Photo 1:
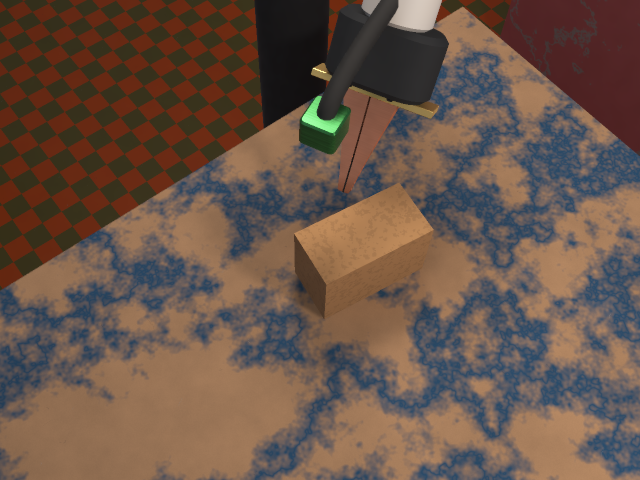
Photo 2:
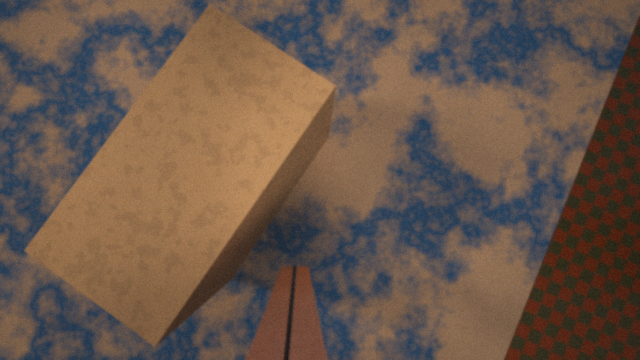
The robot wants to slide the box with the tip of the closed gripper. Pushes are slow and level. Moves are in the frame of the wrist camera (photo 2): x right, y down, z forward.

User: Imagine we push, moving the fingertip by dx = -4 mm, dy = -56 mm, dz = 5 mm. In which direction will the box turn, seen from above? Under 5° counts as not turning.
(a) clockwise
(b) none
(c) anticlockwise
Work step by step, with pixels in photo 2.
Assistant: The push goes from (295, 271) to (286, 124).
In photo 2, it goes mostly up.
The center of mass is at (223, 176). Projected to the push's height, it's at (206, 172).
The push's line passes right of the center of mass.
Pushing up, right of the center of mass, turns it counterclockwise.
Answer: c
